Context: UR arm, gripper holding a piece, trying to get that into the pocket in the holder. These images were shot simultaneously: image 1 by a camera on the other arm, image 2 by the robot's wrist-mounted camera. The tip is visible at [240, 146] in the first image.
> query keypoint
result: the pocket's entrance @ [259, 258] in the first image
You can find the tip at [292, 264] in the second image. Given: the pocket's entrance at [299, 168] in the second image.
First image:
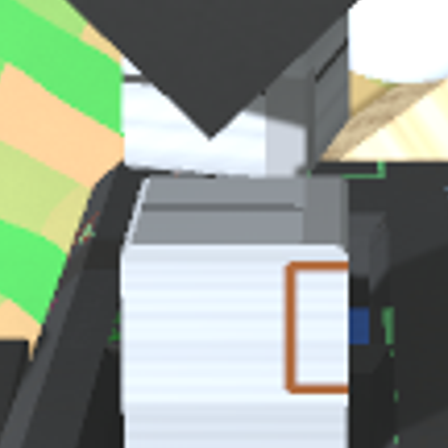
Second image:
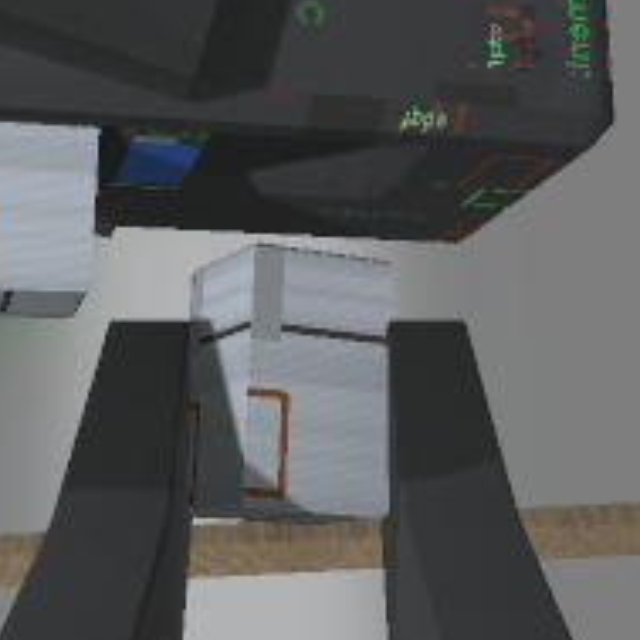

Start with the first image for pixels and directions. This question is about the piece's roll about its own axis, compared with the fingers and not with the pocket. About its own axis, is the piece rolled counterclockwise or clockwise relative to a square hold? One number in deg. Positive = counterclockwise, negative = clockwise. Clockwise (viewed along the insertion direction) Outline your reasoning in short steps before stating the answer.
Across its tip, its midline runs from [161, 139] to [321, 154]
Square in the fingers, that would run from [157, 152] to [322, 141]
So it's rolled about 26° clockwise
Answer: -26

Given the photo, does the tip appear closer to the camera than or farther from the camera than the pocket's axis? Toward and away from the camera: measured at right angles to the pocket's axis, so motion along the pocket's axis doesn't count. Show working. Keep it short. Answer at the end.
The first image: tip at [240, 146], pocket at [259, 258]
The second image: tip at [292, 264], pocket at [299, 168]
Let g be the gap along the axis, d the offset away from the first image's camera, and s the offset to the right in the first image
s ≈ -1.4 mm
In the first image it looks 8.7 mm out along the axis: 0.93 g + 0.36 d = 8.7
In the second image it looks -0.6 mm across the axis (right is positive): 0.99 d - 0.17 s = -0.6
Solving: g = 9.7 mm, d = -0.8 mm
Answer: Closer

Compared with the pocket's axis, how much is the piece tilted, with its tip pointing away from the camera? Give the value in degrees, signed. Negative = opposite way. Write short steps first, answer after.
Tip at [240, 146]
10 mm back along its center line: [240, 25]
If it were straight, that would be at [240, 23]
The difference has a component of 1.2 px closer to the camera
At about 3.32 px/mm, that's 1.2 / 3.32 = 0.4 mm
Its back end leans asin(0.4 / 10) = 2° that way, so its tip points farther from the camera
Answer: +2

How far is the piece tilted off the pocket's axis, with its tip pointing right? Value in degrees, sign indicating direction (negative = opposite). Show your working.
Tip at [240, 146]
10 mm back along its center line: [240, 25]
If it were straight, that would be at [240, 23]
The difference has a component of 0.0 px right
At about 12.92 px/mm, that's 0.0 / 12.92 = 0.0 mm
Its back end leans asin(0.0 / 10) = 0° that way
Answer: 0

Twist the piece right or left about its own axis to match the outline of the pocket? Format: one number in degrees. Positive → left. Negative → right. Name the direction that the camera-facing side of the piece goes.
-14

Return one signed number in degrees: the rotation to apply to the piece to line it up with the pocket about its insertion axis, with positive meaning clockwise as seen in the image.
-14

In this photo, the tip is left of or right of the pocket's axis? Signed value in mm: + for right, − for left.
-1.4

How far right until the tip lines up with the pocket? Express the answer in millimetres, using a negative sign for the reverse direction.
+1.4

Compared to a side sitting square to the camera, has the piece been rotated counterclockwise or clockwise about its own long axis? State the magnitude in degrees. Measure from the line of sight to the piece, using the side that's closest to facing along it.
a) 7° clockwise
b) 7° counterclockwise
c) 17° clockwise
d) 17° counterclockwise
c
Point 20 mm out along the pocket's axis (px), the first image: [258, 17]
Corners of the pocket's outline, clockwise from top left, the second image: [225, 137], [412, 149], [364, 195], [194, 186]
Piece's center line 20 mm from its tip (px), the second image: [282, 487]
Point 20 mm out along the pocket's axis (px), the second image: [297, 379]
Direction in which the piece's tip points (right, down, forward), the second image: [0.03, -0.92, 0.39]
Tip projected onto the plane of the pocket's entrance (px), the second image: [293, 164]
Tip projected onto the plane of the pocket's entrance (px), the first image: [241, 263]
